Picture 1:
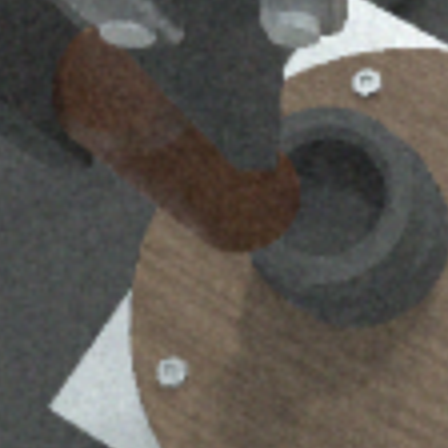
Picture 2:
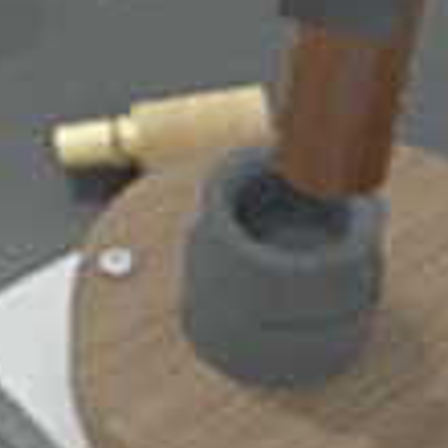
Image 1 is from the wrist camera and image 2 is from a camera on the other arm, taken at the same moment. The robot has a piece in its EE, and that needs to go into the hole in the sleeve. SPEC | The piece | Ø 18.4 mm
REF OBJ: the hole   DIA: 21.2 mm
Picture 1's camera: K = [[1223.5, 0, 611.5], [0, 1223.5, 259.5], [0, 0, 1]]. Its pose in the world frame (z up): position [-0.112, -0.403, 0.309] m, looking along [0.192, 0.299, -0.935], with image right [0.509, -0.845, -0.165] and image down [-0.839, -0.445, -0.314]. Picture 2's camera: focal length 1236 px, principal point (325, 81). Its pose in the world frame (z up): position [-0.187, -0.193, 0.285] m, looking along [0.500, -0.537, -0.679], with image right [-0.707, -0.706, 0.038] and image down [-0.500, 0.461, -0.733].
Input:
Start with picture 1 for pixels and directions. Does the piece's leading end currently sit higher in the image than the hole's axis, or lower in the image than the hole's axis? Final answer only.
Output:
lower
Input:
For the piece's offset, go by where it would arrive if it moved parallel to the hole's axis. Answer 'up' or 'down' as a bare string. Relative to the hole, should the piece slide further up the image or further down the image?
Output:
up
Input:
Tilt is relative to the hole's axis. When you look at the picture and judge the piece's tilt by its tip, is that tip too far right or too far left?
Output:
The tip is too far left.
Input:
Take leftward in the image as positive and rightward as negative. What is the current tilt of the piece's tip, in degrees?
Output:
2°
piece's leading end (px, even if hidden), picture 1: (245, 200)
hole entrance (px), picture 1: (321, 193)
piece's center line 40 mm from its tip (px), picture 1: (153, 107)
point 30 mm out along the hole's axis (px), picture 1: (267, 133)
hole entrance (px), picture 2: (295, 202)
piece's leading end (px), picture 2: (330, 170)
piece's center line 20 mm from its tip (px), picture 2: (351, 67)
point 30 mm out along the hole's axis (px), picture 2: (319, 62)
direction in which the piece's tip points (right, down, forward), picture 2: [-0.15, 0.81, 0.56]
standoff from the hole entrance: 15.4 mm
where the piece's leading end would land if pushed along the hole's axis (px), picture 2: (316, 240)
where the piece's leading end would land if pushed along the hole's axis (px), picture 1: (275, 226)
